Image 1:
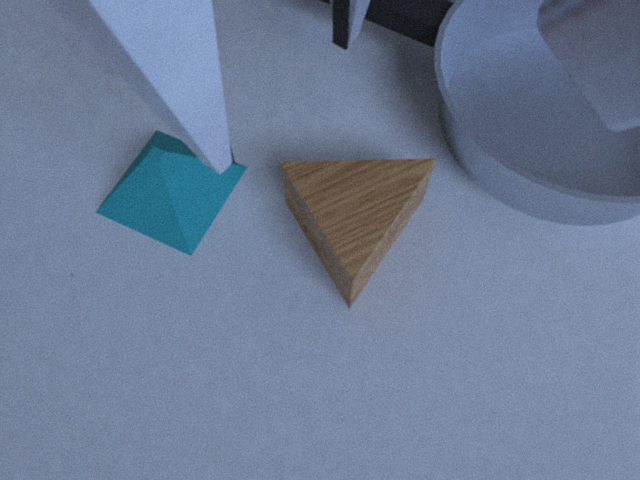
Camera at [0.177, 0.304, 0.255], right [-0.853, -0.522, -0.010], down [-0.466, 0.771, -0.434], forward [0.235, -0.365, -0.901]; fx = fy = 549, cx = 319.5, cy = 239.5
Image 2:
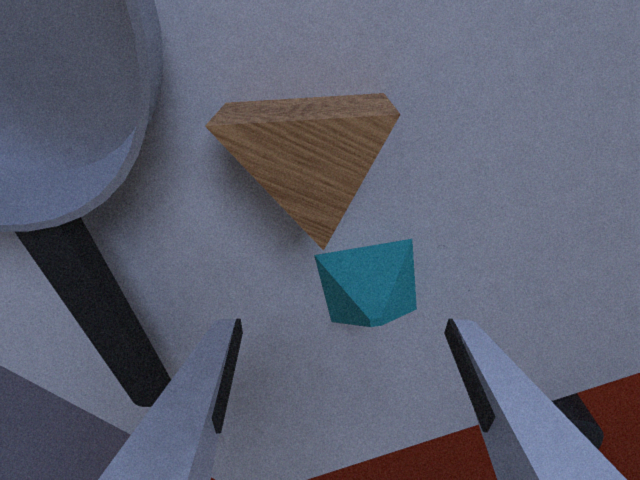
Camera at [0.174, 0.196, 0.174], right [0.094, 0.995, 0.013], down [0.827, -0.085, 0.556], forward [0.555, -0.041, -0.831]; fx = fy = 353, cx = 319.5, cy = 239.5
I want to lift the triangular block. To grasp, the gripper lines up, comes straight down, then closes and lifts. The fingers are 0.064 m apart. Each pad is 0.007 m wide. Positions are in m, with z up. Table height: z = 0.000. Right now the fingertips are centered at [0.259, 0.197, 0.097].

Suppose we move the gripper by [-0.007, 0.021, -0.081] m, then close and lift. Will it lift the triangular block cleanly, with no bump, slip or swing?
No.

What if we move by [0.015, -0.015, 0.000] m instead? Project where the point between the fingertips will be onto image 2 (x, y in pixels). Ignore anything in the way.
[301, 358]

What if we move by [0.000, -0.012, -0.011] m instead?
[306, 302]

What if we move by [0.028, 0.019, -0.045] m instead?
[381, 289]

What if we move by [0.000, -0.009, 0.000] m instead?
[316, 327]
